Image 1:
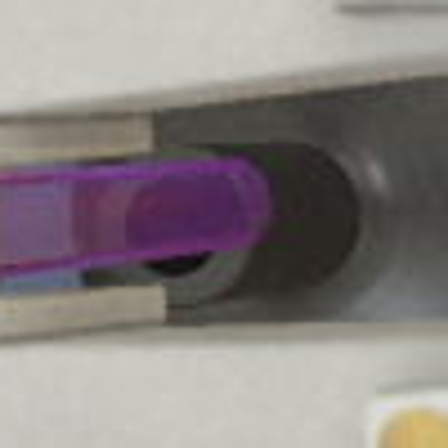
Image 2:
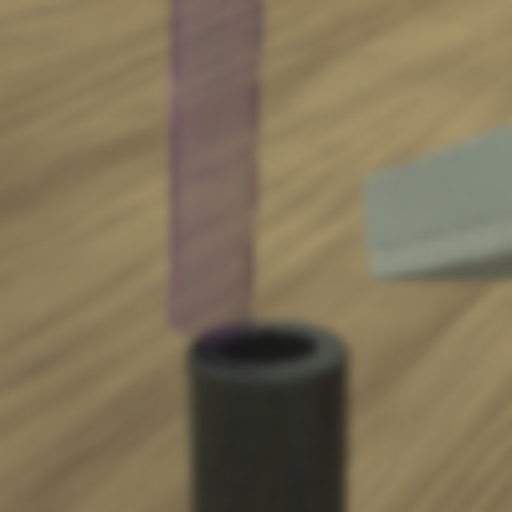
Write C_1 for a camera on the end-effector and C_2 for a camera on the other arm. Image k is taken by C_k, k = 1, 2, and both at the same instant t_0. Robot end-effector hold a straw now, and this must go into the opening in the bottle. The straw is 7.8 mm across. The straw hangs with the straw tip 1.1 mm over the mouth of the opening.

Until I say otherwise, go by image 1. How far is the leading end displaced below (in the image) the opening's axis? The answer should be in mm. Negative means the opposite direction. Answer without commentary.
-1.6
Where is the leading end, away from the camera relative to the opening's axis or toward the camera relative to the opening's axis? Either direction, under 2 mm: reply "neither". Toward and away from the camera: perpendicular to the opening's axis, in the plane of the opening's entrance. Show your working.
Image 1: leading end at (229, 203), opening at (172, 226)
Image 2: leading end at (210, 322), opening at (268, 346)
Let g be the gap along the axis, d the offset away from image 1's camera, and s the offset downward in image 1
s ≈ -1.6 mm
In image 1 it looks -5.1 mm out along the axis: 0.37 g + 0.93 d + 0.01 s = -5.1
In image 2 it looks 2.2 mm out along the axis: 0.93 g - 0.27 d + 0.25 s = 2.2
Solving: g = 1.1 mm, d = -5.9 mm
So: Toward
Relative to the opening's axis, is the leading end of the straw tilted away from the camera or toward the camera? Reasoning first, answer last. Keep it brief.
Leading end at (229, 203)
30 mm back along its center line: (70, 219)
If it were straight, that would be at (90, 214)
The difference has a component of 20.6 px away from the camera
At about 12.01 px/mm, that's 20.6 / 12.01 = 1.7 mm
Its tail end leans asin(1.7 / 30) = 3° that way, so its leading end points toward the camera
So: Toward
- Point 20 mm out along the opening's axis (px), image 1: (80, 235)
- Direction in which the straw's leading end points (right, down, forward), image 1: [0.58, -0.03, 0.81]
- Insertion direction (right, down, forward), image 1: [0.53, -0.02, 0.84]
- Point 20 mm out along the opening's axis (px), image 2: (265, 128)
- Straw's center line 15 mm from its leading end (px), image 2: (214, 164)
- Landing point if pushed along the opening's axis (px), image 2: (210, 333)
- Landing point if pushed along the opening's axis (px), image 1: (234, 203)
